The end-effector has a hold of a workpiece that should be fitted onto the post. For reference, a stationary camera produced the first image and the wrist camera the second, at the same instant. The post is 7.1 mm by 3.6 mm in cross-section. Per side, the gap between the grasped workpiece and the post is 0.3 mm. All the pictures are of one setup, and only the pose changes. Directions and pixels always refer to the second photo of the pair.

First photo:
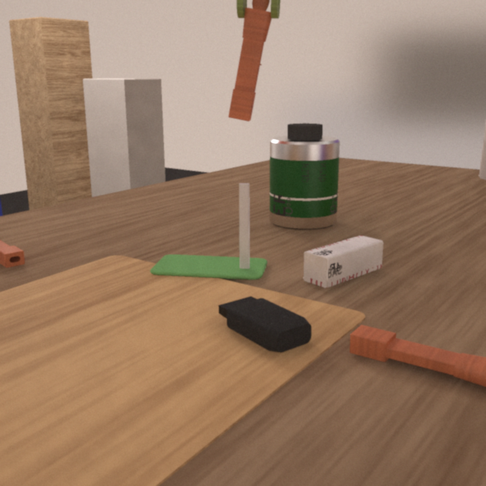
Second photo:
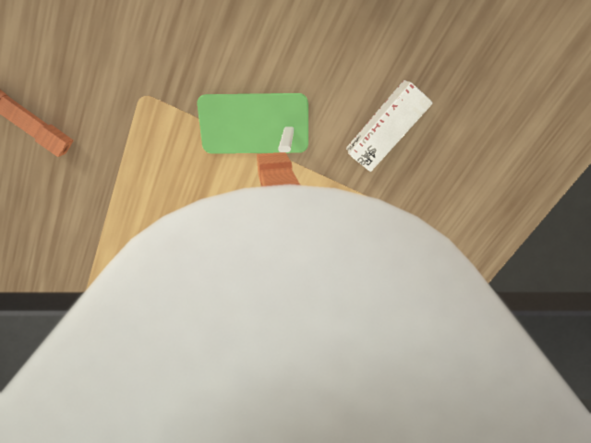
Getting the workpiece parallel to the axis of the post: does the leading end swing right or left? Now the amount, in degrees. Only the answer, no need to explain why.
Right, 10.9°
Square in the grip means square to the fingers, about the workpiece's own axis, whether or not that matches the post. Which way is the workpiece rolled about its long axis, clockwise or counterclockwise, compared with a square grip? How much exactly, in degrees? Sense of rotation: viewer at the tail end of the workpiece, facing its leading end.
Counterclockwise, 2.4°
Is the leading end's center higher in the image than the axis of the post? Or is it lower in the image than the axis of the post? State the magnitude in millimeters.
Higher, 3.2 mm
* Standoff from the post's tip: 41.7 mm

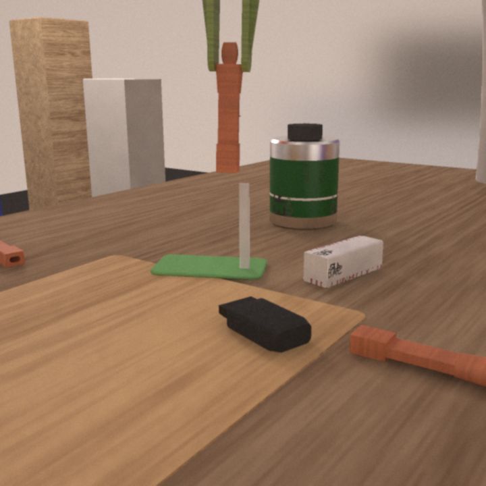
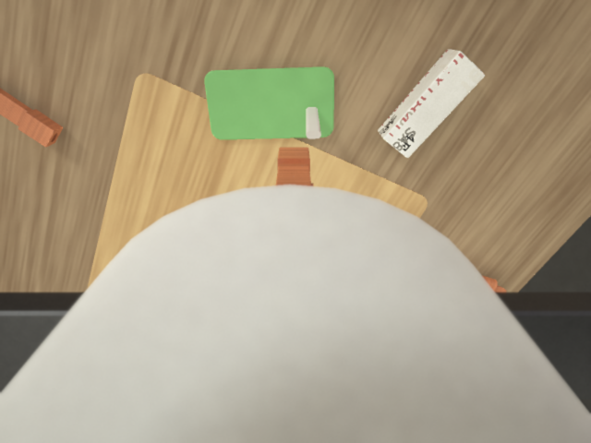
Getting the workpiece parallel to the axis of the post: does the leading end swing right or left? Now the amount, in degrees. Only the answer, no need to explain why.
Right, 1.3°
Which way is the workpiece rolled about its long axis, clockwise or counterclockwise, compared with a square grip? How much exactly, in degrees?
0.0°
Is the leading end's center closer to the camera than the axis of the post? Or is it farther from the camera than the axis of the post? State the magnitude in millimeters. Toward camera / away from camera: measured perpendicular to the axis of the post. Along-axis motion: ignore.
Farther, 8.5 mm
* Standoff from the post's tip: 9.0 mm

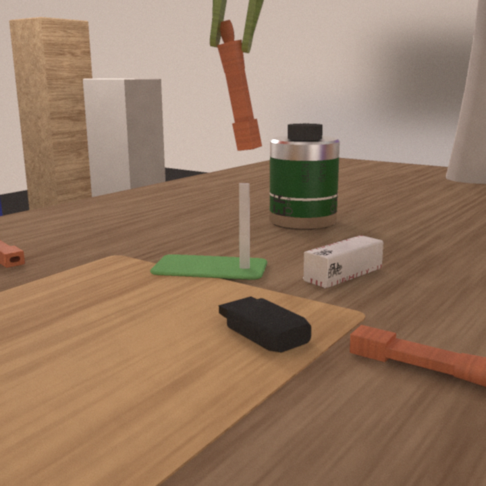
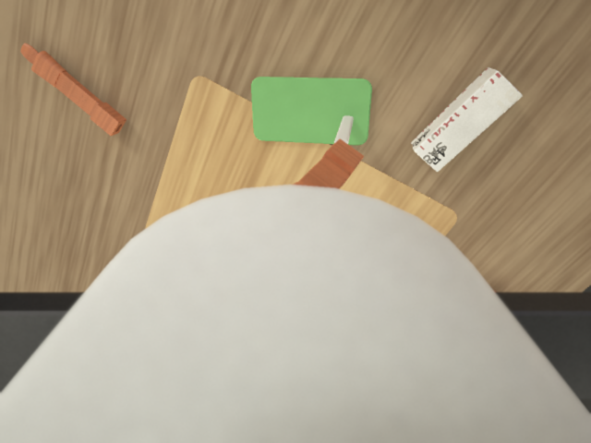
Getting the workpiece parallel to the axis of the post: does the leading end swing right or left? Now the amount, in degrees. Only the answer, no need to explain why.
Left, 10.5°
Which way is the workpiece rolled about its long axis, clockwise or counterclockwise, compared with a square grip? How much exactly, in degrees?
Clockwise, 30.2°
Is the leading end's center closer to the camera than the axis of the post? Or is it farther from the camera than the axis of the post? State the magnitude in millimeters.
Closer, 1.0 mm
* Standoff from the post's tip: 23.0 mm

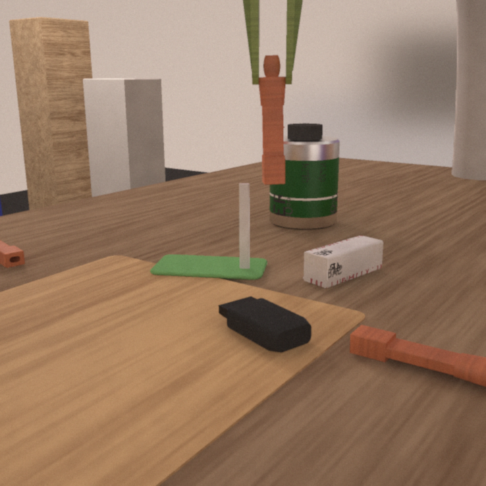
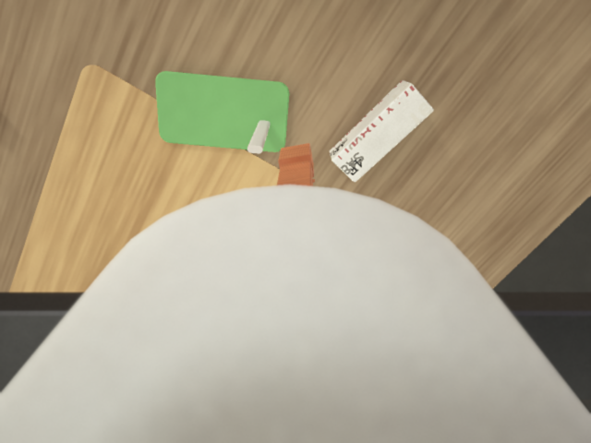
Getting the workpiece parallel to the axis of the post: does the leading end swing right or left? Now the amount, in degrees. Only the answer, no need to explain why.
Left, 1.2°
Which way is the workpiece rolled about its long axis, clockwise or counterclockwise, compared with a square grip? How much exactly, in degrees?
Counterclockwise, 10.8°
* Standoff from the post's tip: 1.2 mm

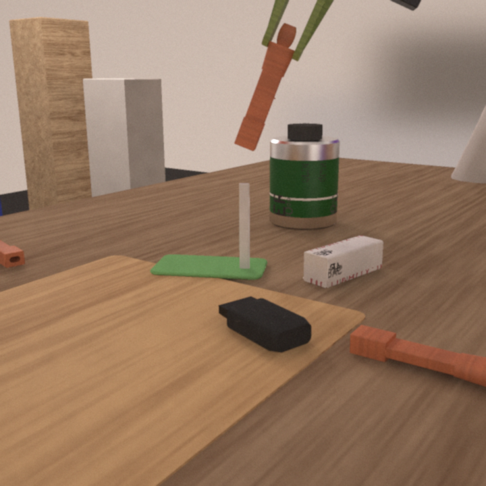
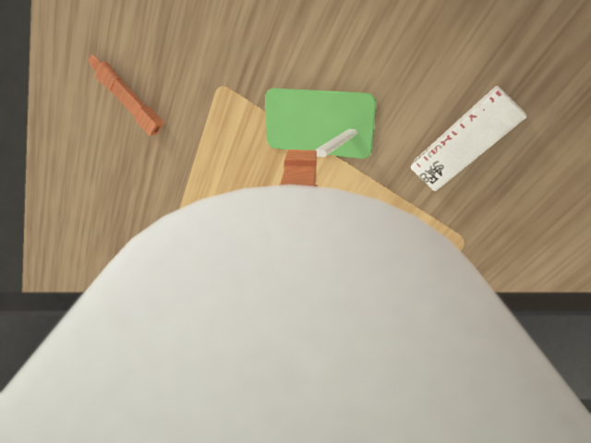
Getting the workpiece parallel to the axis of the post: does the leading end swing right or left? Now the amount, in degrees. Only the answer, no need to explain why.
Right, 21.1°
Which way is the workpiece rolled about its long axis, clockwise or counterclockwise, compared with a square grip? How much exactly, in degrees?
Clockwise, 0.2°
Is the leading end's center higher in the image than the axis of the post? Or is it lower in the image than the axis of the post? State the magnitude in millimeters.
Higher, 2.3 mm
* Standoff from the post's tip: 24.0 mm
